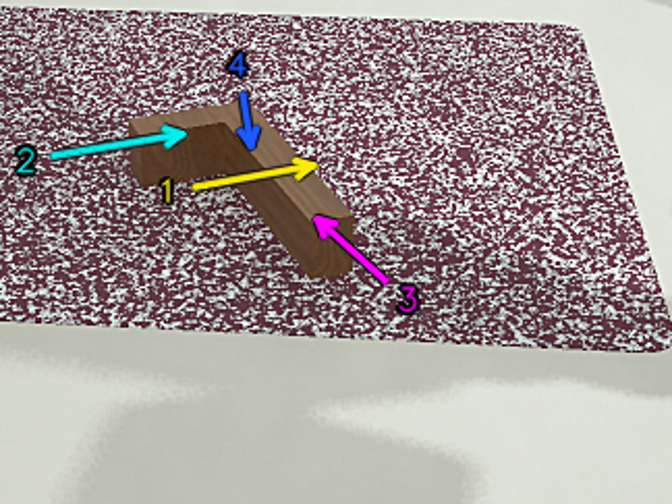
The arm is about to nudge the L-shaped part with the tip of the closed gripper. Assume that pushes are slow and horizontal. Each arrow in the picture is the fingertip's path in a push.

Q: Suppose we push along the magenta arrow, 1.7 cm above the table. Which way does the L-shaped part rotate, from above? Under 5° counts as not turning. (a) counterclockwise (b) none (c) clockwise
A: b
